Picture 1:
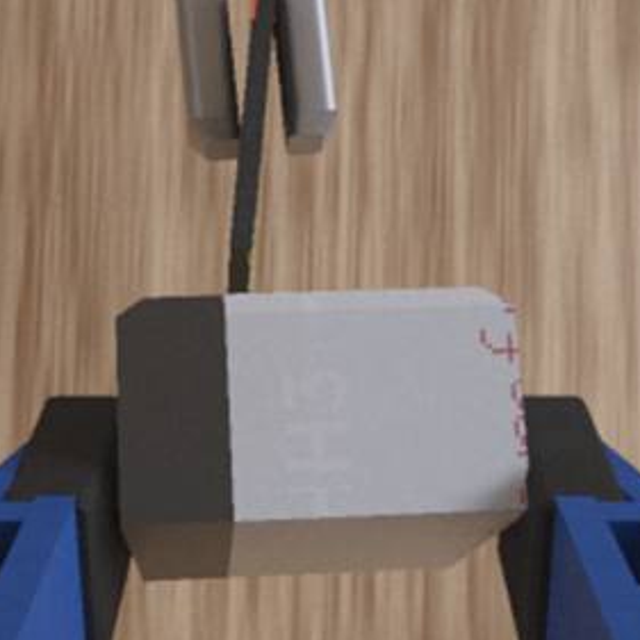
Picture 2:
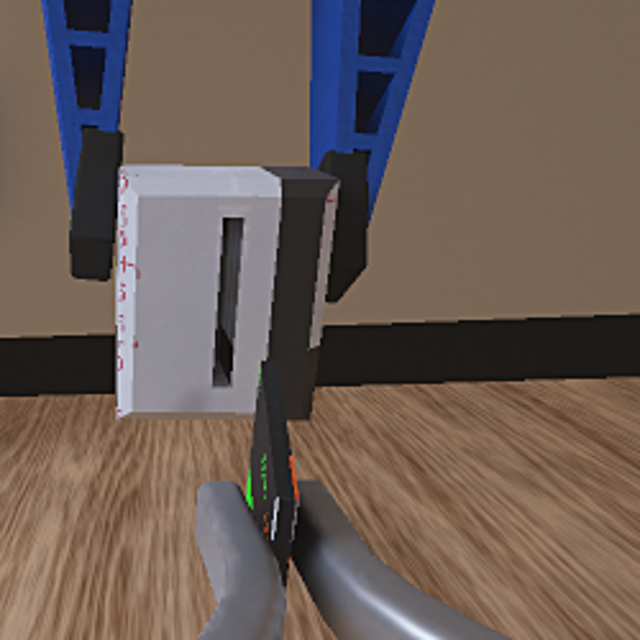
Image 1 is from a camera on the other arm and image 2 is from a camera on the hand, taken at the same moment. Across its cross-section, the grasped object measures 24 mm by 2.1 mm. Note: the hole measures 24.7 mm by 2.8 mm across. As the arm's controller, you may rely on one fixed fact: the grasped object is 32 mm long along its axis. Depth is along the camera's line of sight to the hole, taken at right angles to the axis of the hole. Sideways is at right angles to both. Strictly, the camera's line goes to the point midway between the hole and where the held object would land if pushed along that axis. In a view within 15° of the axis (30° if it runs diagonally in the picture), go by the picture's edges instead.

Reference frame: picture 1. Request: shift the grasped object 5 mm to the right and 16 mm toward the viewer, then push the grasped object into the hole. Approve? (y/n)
No. Swing the grasped object's rear end 7 deg to the left and 6 deg toward the viewer, pivoting on its leading end. Then make that move, and slide it straight in.

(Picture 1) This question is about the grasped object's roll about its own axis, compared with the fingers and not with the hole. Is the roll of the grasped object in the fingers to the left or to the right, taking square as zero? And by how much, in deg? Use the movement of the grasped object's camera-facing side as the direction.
Right, 1 deg
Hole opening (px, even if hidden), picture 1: (295, 346)
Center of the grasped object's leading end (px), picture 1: (237, 301)
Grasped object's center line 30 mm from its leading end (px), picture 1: (262, 35)
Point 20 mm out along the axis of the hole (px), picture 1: (283, 128)
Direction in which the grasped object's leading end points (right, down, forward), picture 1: [-0.07, 0.95, -0.31]
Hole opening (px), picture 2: (227, 306)
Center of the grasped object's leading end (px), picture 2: (259, 439)
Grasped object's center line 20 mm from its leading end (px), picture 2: (268, 525)
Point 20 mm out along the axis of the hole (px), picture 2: (253, 352)
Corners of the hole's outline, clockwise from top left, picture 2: (223, 217), (244, 218), (230, 388), (211, 387)
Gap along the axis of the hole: 9 mm
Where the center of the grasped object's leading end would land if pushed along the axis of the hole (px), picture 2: (248, 412)
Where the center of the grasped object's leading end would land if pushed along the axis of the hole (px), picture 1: (241, 393)
